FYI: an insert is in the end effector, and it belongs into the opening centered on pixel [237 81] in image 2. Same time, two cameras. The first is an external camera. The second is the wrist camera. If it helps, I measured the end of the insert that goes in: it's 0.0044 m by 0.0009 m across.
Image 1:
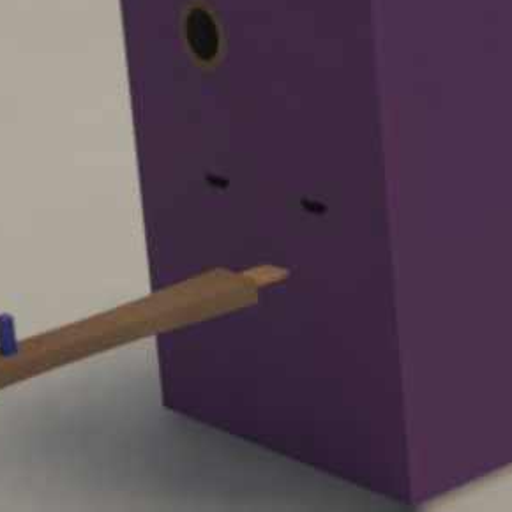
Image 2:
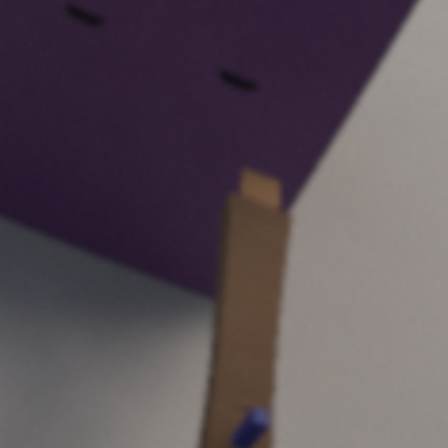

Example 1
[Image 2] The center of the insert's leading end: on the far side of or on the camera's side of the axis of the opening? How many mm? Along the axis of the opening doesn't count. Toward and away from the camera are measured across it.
5.6 mm to the far side

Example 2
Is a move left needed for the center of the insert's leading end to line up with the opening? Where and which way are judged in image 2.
Yes

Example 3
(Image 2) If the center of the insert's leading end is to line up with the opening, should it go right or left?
Left

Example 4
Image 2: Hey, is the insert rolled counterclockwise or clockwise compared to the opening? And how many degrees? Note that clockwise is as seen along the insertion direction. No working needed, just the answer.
0.0 deg
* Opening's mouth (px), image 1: (313, 207)
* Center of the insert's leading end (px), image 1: (278, 271)
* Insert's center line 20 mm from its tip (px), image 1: (137, 320)
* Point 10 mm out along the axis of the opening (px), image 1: (248, 228)
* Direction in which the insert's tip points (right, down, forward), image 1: [0.75, -0.20, 0.63]
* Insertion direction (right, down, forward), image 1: [0.75, -0.20, 0.63]
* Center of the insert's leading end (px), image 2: (260, 178)
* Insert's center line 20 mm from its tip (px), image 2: (247, 308)
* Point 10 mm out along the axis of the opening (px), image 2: (229, 132)
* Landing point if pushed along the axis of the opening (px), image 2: (265, 125)
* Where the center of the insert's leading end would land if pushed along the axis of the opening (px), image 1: (345, 248)

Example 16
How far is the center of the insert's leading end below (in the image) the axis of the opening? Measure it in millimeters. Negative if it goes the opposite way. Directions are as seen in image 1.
+5.9

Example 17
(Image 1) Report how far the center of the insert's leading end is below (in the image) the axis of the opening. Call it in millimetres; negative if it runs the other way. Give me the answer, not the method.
+5.9
